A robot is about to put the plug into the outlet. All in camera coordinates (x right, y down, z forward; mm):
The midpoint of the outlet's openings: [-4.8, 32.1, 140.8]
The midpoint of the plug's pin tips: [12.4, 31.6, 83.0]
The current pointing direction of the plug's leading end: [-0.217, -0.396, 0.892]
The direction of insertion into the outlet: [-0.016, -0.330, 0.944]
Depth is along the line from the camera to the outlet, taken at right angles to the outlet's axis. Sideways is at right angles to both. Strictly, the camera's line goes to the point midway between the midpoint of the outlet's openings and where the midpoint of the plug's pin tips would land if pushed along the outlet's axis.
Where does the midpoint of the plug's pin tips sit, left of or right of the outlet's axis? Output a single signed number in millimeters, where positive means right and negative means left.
+17.9
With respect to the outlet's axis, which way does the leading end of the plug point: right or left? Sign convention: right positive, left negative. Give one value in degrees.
-11.2
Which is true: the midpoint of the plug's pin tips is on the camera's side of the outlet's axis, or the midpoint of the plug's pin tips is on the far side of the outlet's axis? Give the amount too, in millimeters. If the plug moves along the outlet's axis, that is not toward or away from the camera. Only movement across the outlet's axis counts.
Camera's side, 18.2 mm
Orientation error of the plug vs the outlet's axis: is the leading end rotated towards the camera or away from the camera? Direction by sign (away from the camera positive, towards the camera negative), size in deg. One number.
-5.6
